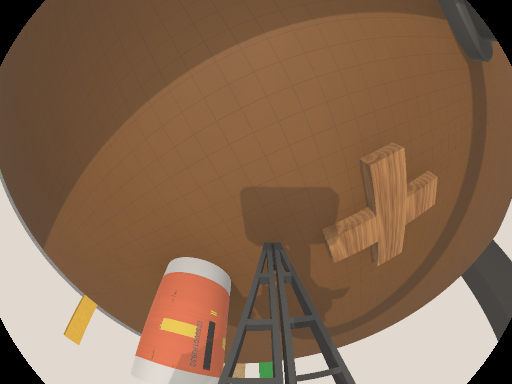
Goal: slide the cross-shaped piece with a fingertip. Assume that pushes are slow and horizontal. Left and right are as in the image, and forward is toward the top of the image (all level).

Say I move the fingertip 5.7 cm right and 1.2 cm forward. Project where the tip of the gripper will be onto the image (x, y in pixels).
(357, 226)

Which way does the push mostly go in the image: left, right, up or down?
right

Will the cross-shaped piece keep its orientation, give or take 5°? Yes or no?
Yes
